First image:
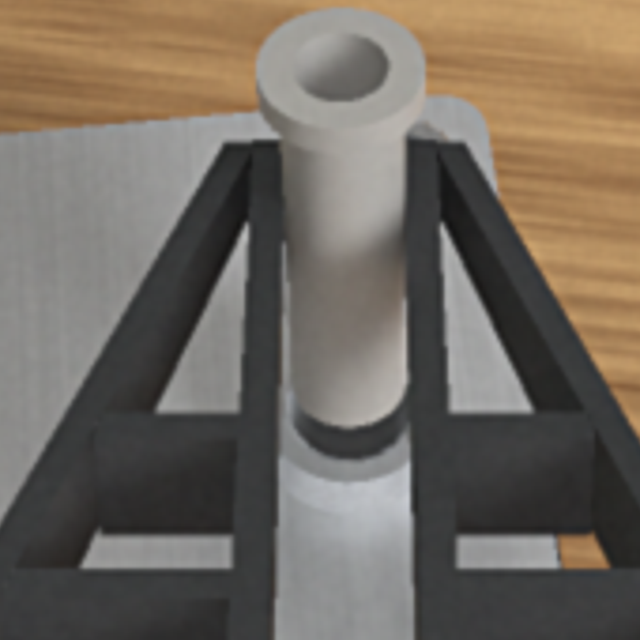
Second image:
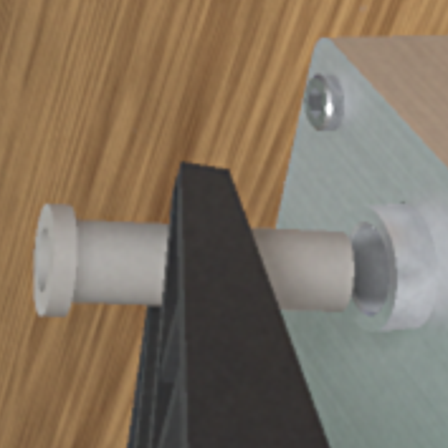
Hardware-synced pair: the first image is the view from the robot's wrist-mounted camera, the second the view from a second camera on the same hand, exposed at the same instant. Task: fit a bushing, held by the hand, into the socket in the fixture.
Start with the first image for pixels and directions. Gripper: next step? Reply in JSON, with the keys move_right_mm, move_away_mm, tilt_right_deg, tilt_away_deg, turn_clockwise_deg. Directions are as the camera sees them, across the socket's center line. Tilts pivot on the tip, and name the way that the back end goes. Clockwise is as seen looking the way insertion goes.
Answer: {"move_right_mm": 0.1, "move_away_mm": 0.1, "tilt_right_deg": 1, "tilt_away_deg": -11, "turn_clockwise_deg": 0}
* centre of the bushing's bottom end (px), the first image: [348, 380]
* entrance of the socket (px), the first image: [349, 399]
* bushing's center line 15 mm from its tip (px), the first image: [344, 213]
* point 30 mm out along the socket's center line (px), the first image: [350, 132]
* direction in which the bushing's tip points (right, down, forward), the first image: [0.02, 0.81, 0.59]
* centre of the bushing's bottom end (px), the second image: [341, 271]
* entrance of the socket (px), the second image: [366, 268]
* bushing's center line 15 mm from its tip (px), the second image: [178, 265]
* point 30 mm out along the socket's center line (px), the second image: [51, 292]
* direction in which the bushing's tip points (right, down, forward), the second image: [0.97, 0.09, 0.23]
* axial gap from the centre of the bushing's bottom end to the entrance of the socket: 2.6 mm
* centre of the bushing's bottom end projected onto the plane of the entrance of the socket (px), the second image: [366, 269]
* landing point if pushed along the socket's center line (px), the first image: [348, 400]
